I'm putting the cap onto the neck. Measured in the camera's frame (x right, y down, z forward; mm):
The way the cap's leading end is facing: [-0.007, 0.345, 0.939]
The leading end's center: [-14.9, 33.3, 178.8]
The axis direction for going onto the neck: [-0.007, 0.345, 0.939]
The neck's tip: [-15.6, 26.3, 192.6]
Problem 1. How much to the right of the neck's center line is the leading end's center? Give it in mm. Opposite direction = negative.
0.6
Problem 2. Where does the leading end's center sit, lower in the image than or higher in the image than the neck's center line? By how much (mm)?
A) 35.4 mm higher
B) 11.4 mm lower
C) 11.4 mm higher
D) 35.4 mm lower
B
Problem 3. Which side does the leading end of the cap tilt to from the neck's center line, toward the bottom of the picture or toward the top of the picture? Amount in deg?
0°
